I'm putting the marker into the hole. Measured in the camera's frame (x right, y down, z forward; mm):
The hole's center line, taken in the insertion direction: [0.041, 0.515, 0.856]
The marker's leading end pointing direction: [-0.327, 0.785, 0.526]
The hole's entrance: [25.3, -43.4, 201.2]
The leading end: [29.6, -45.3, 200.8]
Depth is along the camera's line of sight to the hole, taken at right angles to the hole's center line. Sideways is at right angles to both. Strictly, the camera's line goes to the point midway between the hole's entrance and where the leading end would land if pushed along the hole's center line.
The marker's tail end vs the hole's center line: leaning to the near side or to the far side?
Far side

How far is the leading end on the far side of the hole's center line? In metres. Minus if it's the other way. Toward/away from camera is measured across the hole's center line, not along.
0.0020

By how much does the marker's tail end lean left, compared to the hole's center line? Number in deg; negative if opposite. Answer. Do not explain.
-17.3

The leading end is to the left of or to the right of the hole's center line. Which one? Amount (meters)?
0.0041 m right
